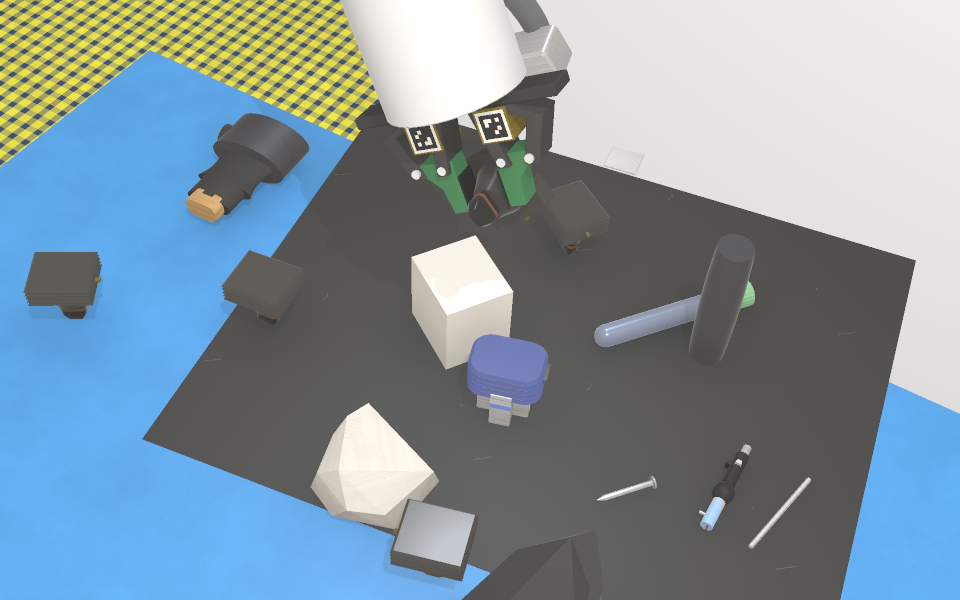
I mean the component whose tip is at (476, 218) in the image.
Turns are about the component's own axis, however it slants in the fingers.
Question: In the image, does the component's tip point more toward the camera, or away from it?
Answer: toward

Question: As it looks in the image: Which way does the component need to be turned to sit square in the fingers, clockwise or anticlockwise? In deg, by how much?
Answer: clockwise, 17°

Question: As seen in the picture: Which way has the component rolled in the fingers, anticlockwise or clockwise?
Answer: anticlockwise

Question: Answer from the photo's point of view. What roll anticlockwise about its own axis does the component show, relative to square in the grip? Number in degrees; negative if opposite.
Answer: 17

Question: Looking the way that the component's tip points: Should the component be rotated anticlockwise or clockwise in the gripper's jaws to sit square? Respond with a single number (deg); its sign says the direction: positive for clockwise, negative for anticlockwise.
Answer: -17
